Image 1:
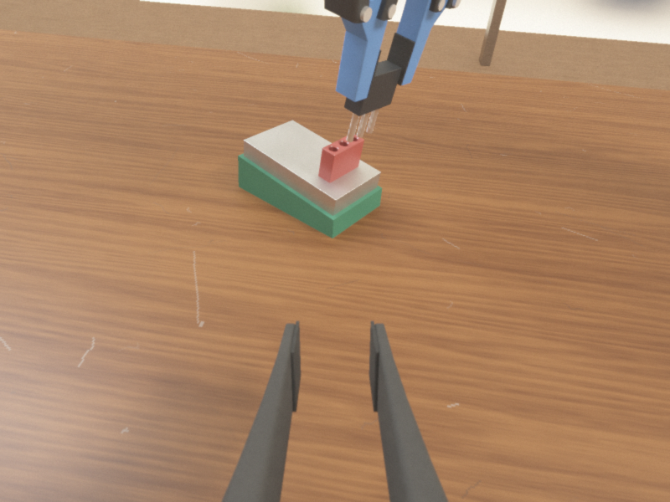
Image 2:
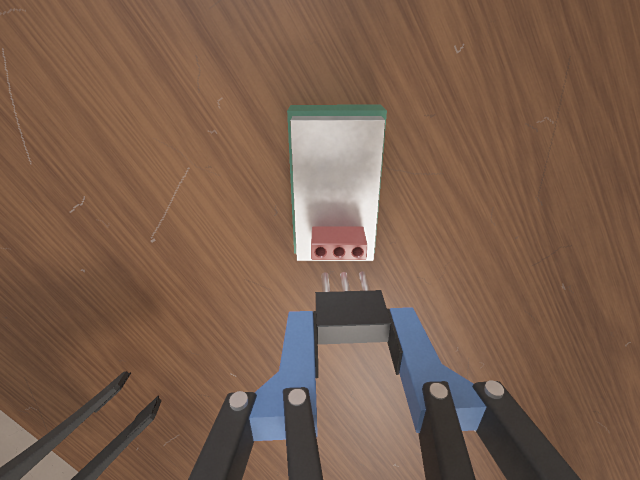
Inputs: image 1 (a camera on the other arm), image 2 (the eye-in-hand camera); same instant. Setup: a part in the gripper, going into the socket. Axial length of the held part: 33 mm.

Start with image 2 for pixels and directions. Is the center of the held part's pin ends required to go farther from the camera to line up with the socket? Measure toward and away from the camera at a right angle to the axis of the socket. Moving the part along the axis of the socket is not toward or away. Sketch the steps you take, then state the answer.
Image 2: tip at (343,274), socket at (339,252)
Image 1: tip at (359,136), socket at (343,143)
Let g be the gap along the axis, d the offset away from image 2's camera, and s the offset to the right in image 2
s ≈ 1.2 mm
In image 2 it looks 9.7 mm out along the axis: 0.52 g + 0.85 d - 0.01 s = 9.7
In image 1 it looks 4.8 mm out along the axis: 0.86 g - 0.24 d + 0.44 s = 4.8
Solving: g = 7.0 mm, d = 7.2 mm
Final answer: No

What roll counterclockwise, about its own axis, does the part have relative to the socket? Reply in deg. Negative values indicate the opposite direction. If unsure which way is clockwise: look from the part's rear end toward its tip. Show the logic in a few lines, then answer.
Across its tip, its midline runs from (321,275) to (365,274)
Matched to the socket, that would run from (321,275) to (365,274)
So it's rolled about 0°
Final answer: 0

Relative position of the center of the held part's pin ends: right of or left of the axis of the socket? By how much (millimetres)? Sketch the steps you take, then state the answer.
Tip at (343,274), socket at (339,252)
Gap along the axis ≈ 6.9 mm
Pushed straight in, it lands at (342,265)
Its miss has a component of 2.7 px right
Scale that way ≈ 2.3 px/mm
Offset = 2.7 / 2.3 = 1.2 mm
Final answer: 1.2 mm right

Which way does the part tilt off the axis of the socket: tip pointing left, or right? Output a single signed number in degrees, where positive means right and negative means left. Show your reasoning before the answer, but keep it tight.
Tip at (343,274)
30 mm back along its center line: (352,327)
If it were straight, that would be at (348,325)
The difference has a component of 4.2 px right
At about 2.88 px/mm, that's 4.2 / 2.88 = 1.5 mm
Its rear end leans asin(1.5 / 30) = 3° that way, so its tip points left
Final answer: -3
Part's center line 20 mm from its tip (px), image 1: (370,97)
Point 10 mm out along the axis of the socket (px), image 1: (347,125)
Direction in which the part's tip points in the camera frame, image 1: [-0.21, 0.70, 0.68]
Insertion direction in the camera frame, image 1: [-0.15, 0.70, 0.70]
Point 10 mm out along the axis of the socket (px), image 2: (340,265)
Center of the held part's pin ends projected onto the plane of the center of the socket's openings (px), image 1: (356,148)

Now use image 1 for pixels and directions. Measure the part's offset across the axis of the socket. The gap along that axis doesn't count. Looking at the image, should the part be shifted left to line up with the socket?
Yes

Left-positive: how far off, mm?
-6.8 mm
